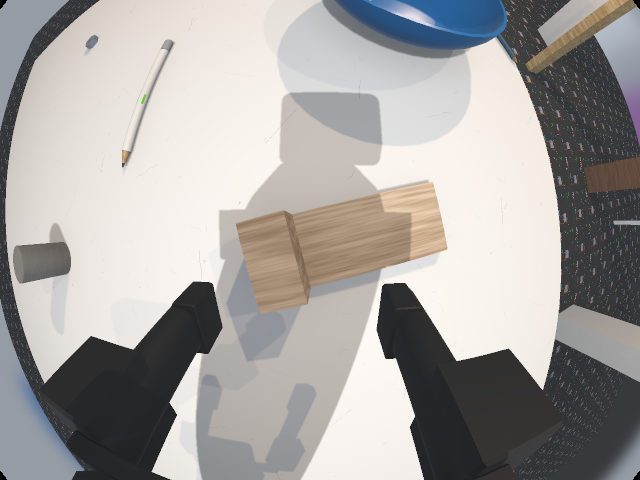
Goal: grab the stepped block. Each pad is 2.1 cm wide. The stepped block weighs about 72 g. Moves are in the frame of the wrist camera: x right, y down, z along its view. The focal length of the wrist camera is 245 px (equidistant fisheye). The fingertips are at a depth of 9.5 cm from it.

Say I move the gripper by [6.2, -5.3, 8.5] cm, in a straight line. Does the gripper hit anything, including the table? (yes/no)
yes

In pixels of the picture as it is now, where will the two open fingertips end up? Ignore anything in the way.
[345, 206] and [428, 207]

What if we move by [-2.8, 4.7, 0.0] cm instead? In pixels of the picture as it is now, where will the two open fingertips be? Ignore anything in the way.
[180, 387] and [310, 403]

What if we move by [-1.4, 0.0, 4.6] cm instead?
[226, 286] and [336, 287]

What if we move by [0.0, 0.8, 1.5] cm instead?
[231, 314] and [370, 316]

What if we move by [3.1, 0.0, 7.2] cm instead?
[303, 281] and [397, 279]

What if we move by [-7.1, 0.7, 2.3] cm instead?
[134, 296] and [228, 307]

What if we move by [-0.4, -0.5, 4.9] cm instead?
[242, 277] and [352, 277]

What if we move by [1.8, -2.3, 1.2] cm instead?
[264, 250] and [412, 249]
